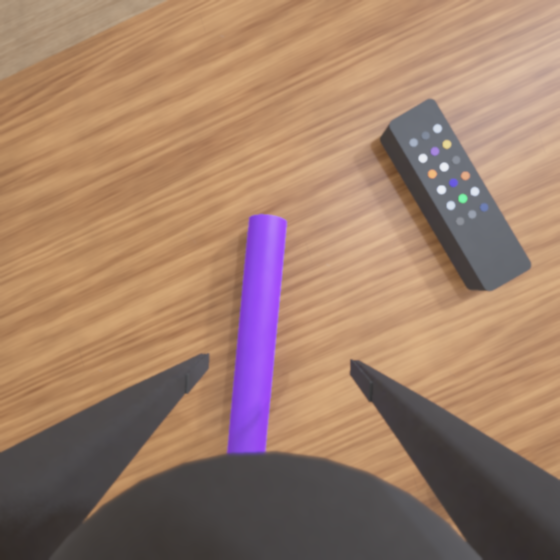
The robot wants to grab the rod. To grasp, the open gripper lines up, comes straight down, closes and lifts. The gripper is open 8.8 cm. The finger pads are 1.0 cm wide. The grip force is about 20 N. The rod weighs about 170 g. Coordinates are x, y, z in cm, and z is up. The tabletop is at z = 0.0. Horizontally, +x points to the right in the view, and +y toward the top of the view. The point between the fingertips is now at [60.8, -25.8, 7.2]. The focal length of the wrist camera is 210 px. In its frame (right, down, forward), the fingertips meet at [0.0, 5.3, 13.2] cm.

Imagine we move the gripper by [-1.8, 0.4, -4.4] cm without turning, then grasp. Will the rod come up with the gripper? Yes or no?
No

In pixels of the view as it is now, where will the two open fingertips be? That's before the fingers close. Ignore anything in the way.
[205, 335] and [310, 339]

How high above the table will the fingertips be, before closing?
2.9 cm

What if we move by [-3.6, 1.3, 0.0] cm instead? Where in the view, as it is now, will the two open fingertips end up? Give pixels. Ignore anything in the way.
[153, 339] and [292, 345]

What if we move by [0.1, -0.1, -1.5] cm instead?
[218, 353] and [344, 359]

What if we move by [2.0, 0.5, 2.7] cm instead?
[230, 372] and [407, 380]

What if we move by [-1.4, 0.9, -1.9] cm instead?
[199, 338] and [321, 343]

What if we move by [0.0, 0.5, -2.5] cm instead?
[221, 340] and [338, 345]

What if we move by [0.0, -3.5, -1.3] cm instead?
[216, 404] and [343, 410]

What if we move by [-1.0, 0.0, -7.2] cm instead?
[224, 332] and [315, 336]

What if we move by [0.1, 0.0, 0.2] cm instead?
[210, 362] and [352, 368]
